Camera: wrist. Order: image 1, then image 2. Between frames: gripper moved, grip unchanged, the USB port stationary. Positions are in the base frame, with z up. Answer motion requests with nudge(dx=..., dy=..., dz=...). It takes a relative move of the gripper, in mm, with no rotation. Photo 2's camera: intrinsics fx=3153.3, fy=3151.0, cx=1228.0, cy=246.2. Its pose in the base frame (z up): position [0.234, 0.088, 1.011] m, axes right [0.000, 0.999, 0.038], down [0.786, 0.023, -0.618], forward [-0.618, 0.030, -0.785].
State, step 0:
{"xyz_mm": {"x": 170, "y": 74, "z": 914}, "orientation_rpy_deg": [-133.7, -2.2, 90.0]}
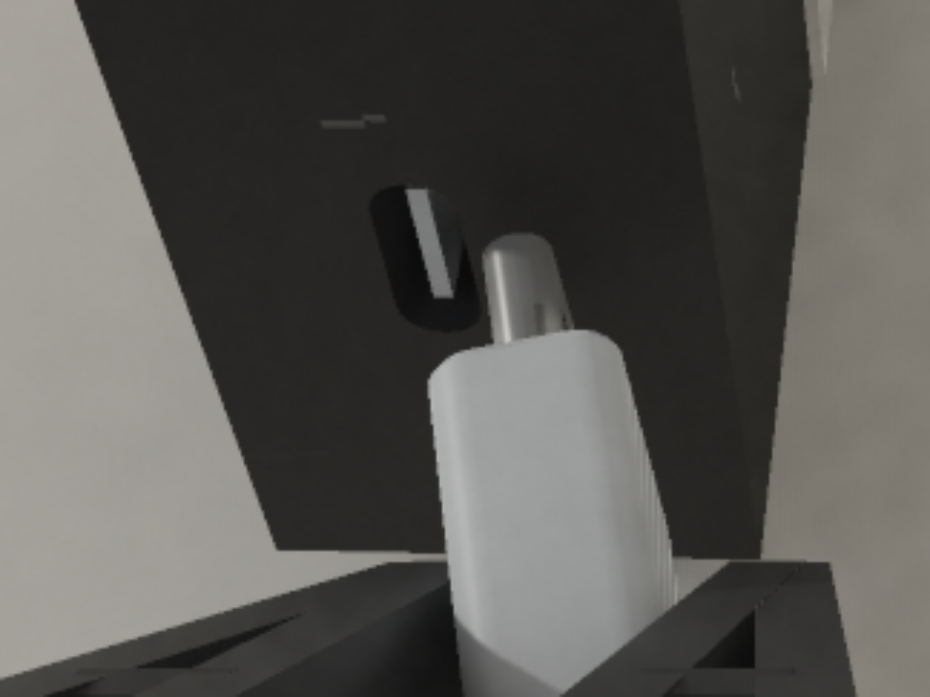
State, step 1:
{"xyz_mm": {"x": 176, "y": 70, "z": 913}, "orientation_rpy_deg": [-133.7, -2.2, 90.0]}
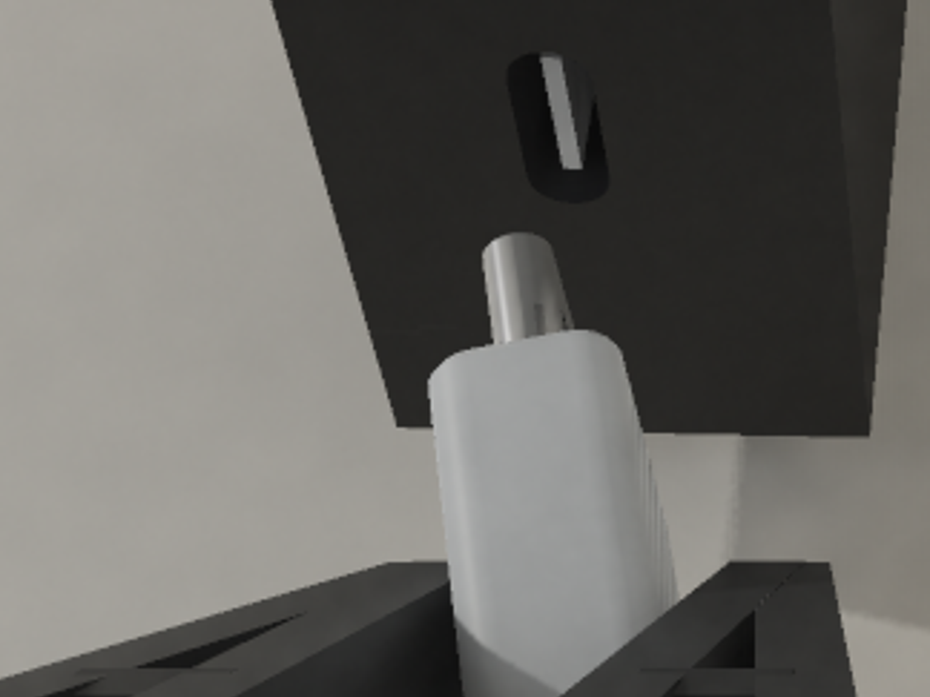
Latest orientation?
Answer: [-133.7, -2.2, 90.0]
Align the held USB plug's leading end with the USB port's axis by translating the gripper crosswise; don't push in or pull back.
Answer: nudge(dx=0, dy=0, dz=0)
